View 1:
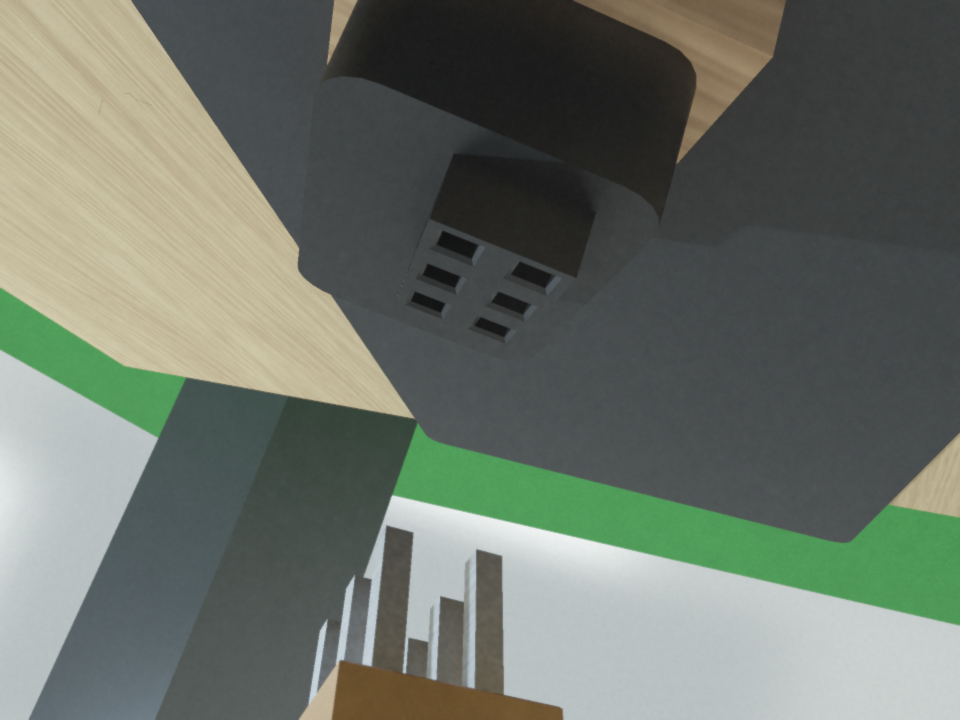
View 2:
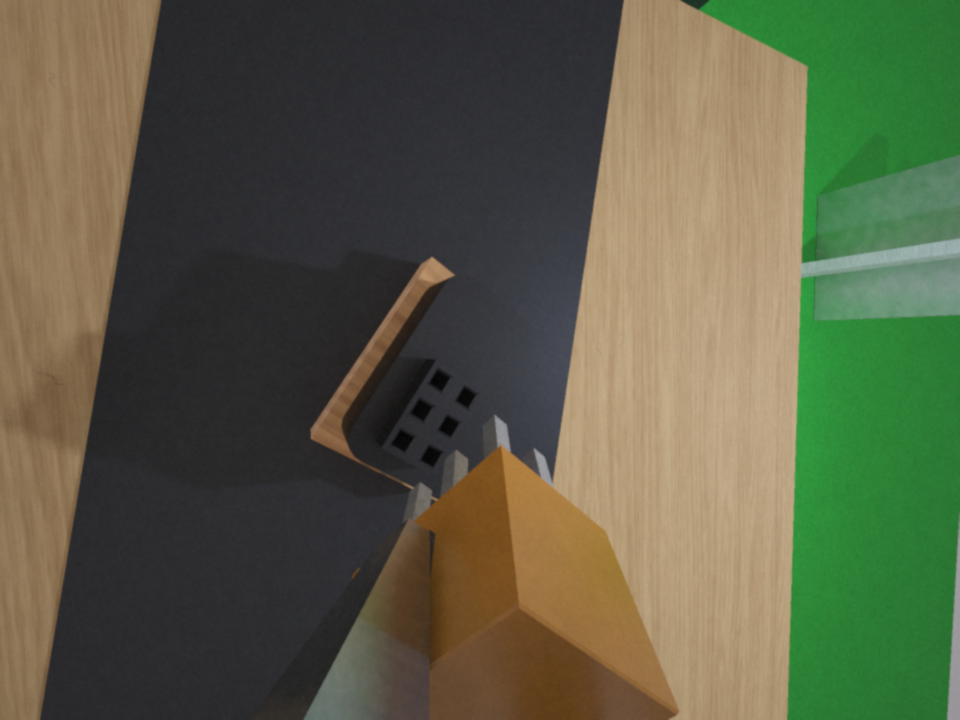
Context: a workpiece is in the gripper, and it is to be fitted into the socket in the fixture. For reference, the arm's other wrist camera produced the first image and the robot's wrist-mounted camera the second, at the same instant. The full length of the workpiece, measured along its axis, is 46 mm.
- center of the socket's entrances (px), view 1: [475, 292]
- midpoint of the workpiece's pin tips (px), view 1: [406, 595]
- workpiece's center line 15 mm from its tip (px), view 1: [397, 704]
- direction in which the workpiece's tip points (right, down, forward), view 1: [0.01, -0.68, 0.73]
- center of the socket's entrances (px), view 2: [436, 418]
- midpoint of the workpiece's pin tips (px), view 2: [476, 474]
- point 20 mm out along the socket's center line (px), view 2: [457, 431]
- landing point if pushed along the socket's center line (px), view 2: [417, 429]
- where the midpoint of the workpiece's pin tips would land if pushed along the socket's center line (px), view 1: [507, 287]
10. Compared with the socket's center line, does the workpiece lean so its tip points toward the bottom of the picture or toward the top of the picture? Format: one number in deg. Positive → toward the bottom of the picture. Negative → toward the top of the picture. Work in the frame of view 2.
-18.5
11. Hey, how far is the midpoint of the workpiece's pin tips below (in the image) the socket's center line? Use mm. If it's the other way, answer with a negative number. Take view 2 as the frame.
+3.0
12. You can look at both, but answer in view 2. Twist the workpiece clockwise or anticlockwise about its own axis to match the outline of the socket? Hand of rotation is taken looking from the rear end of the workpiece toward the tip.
anticlockwise
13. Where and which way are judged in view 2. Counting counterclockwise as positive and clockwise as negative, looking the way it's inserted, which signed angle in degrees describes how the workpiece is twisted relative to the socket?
-5.9°
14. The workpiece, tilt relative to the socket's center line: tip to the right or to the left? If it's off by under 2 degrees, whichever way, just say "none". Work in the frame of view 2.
right
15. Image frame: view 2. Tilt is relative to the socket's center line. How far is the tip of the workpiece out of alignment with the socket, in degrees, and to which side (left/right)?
22.9 degrees, right
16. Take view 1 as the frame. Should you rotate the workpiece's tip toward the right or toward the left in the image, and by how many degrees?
Toward the right, 11.7°
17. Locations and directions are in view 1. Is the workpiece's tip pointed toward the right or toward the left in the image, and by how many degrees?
Toward the left, 11.7°
